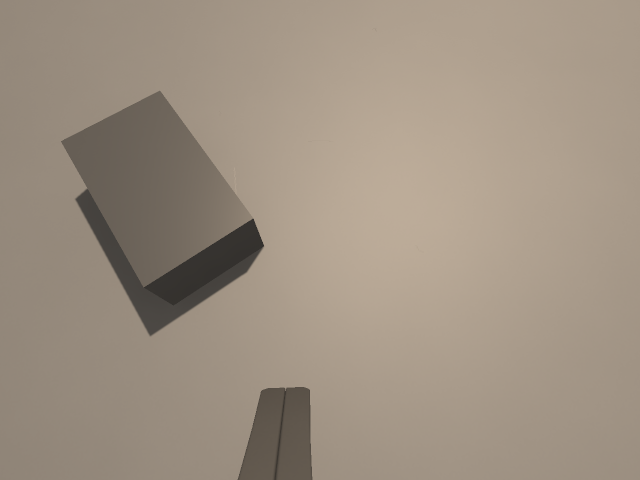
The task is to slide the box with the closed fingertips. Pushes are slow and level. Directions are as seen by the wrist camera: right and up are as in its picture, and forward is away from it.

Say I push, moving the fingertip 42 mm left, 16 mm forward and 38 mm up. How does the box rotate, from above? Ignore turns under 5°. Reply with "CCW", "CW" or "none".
CW

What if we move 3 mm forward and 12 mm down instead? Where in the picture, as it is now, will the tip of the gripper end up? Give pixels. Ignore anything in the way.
(286, 433)

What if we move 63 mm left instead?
(57, 393)

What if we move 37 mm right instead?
(419, 393)
